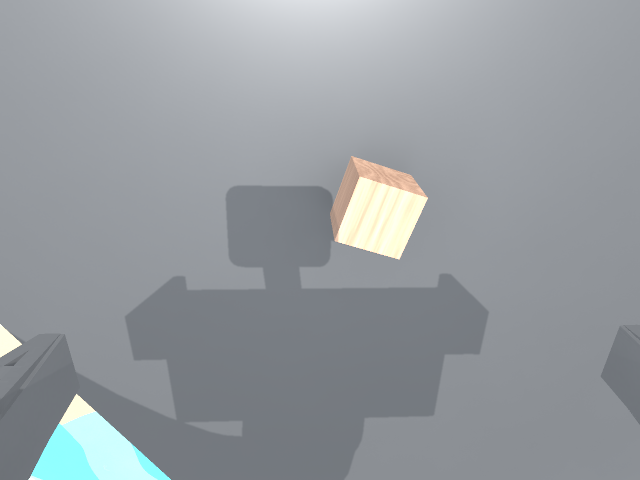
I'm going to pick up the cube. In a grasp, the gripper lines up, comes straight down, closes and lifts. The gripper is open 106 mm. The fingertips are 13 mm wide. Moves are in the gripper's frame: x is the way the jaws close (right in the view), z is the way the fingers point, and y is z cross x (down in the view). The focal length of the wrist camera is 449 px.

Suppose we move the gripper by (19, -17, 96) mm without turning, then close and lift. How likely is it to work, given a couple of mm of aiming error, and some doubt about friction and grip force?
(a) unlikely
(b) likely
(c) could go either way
a
